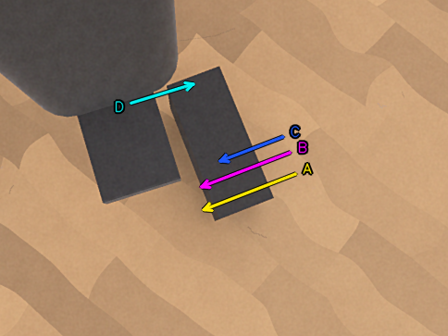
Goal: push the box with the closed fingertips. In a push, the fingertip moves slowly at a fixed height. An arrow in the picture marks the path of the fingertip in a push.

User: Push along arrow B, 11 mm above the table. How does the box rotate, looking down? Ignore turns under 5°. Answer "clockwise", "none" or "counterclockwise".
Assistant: clockwise
